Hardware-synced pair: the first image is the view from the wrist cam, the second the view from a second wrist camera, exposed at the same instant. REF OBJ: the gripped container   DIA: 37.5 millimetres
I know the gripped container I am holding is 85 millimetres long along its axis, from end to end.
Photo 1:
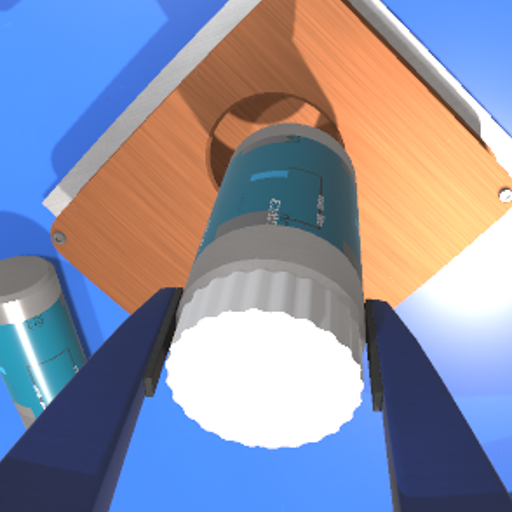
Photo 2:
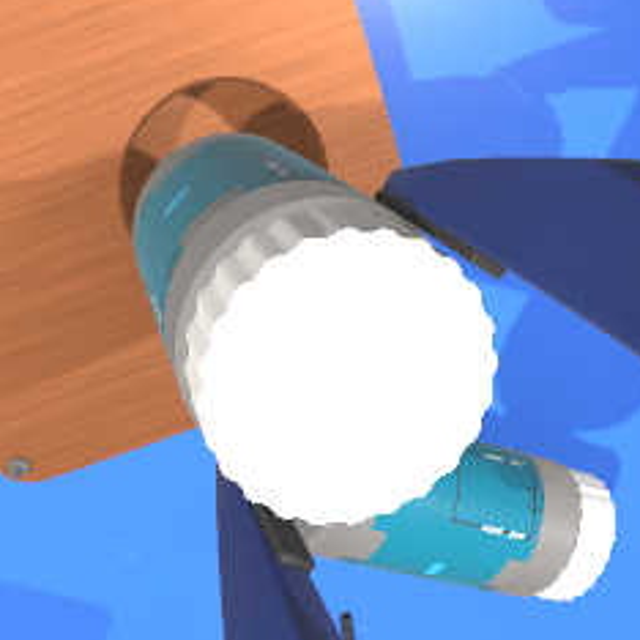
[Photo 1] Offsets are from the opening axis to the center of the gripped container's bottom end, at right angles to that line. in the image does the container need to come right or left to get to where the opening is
left

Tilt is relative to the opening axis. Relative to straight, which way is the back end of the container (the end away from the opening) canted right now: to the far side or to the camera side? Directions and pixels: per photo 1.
Far side
